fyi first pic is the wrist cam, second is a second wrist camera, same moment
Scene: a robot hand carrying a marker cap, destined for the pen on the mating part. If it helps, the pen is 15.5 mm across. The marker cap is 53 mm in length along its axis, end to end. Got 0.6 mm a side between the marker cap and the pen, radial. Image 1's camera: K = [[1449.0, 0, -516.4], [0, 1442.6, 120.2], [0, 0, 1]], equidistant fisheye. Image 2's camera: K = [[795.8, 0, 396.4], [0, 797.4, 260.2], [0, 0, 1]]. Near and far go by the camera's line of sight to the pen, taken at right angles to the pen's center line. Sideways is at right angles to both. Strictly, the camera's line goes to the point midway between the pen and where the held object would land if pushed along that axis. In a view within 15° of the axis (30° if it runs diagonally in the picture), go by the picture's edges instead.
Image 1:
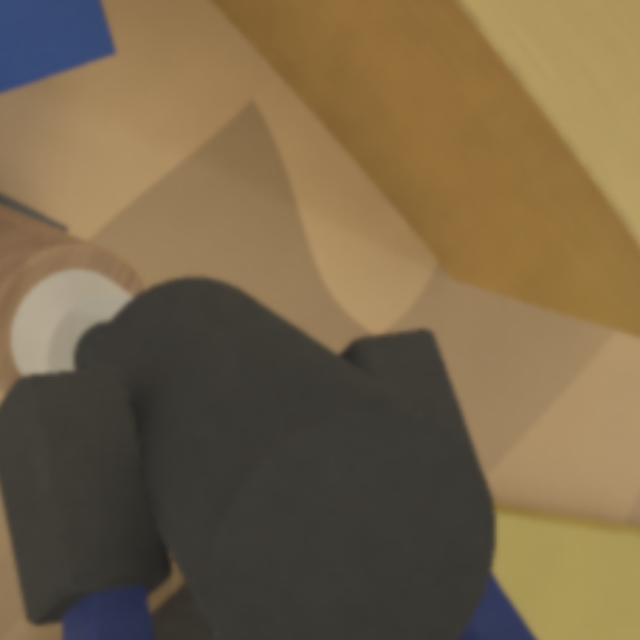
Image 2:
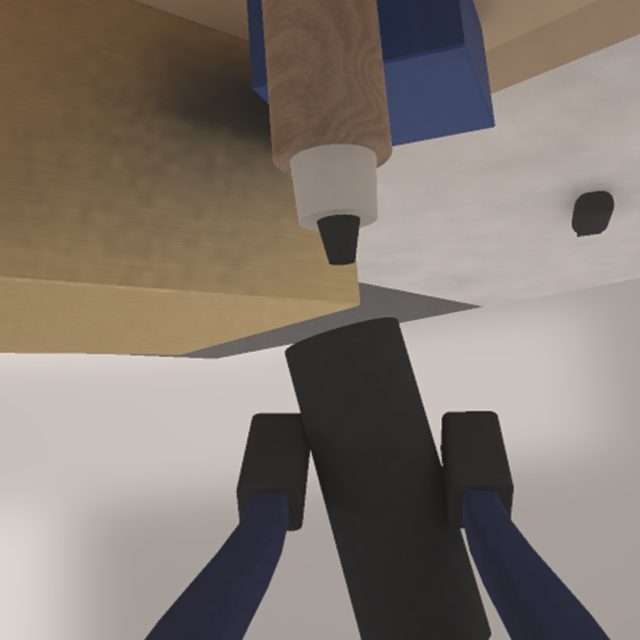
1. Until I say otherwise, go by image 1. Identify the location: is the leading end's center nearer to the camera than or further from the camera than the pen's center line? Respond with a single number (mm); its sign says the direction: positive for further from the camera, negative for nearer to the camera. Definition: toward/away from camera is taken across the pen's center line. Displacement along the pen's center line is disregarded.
0.1

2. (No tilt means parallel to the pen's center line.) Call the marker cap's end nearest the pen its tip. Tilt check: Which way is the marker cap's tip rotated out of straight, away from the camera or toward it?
The tip is rotated 10° away from the camera.

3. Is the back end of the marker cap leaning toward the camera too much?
Yes

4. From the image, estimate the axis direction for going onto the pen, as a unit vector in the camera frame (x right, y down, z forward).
[0.07, -0.06, 1.00]

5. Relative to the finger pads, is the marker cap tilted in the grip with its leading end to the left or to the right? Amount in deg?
Right, 16°

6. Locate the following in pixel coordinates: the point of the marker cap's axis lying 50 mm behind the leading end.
(344,549)

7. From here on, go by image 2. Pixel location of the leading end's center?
(341,334)

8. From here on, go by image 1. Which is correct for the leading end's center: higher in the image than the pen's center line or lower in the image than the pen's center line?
Higher

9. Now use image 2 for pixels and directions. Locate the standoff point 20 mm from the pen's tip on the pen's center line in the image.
(352,377)

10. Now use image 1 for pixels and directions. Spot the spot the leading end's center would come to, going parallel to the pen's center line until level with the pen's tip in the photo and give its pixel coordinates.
(141,351)

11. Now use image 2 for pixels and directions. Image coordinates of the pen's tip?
(342,262)

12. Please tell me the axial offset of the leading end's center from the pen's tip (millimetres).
12.3 mm

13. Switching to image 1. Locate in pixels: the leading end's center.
(187,378)

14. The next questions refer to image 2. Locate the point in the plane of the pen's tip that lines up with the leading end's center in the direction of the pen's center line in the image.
(335,265)

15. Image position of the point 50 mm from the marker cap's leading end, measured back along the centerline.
(425,633)

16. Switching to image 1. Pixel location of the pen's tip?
(129,370)

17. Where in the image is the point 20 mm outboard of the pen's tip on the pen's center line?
(205,418)

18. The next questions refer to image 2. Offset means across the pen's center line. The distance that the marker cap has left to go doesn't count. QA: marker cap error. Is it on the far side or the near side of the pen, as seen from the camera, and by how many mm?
Far side, 1.9 mm
